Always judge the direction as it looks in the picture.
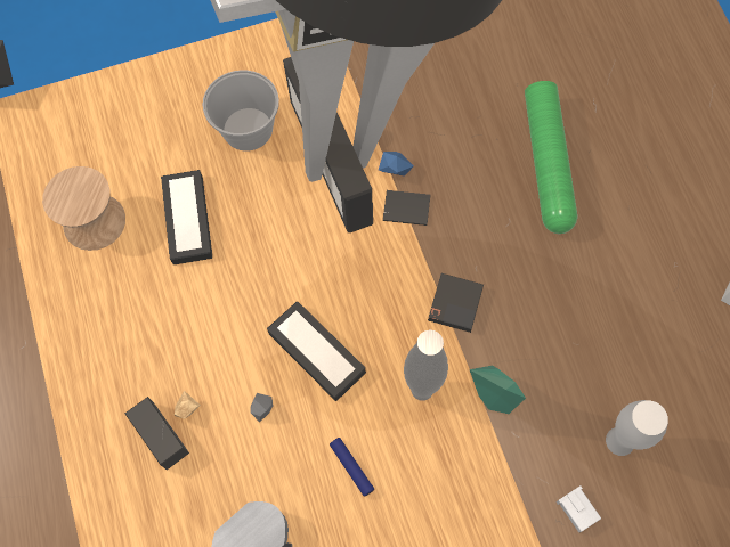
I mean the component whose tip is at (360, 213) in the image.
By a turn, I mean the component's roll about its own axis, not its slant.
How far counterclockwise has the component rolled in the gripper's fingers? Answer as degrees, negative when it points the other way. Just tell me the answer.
10.0
